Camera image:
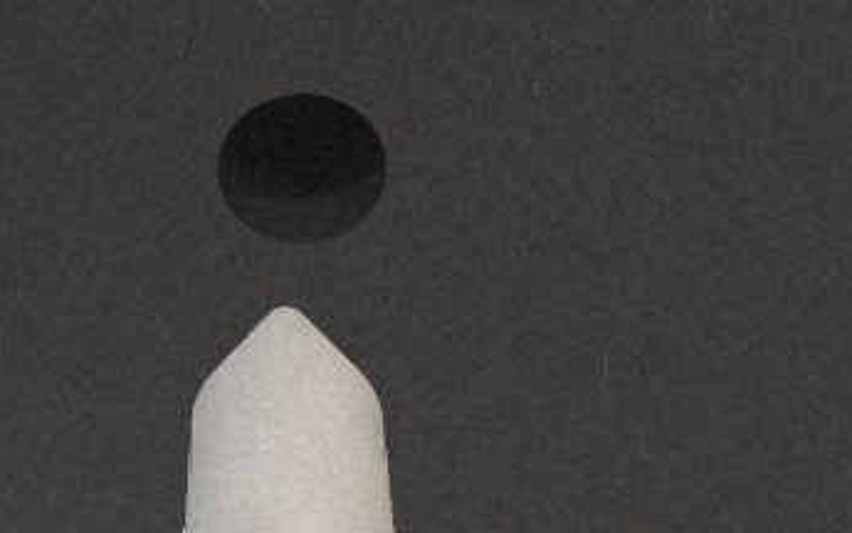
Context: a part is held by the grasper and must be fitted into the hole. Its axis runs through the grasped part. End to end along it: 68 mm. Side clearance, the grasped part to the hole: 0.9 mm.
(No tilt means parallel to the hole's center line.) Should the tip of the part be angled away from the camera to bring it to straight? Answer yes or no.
no
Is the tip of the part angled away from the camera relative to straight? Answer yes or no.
yes
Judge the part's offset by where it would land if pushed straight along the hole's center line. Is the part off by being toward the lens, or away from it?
Toward the lens, 2.1 mm.
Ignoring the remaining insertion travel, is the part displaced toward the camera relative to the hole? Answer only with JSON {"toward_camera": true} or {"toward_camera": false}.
{"toward_camera": true}
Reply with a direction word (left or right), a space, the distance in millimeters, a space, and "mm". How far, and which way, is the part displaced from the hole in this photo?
left 2.2 mm
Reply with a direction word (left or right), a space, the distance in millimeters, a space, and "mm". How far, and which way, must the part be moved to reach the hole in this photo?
right 2.2 mm
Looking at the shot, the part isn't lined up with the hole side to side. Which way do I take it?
Right
